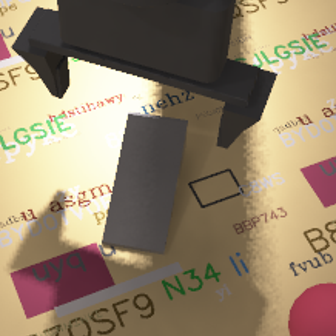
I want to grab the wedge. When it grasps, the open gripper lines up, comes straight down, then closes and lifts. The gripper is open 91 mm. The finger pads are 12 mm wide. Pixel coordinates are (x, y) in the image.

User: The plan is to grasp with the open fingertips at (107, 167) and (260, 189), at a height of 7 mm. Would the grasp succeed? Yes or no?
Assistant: Yes
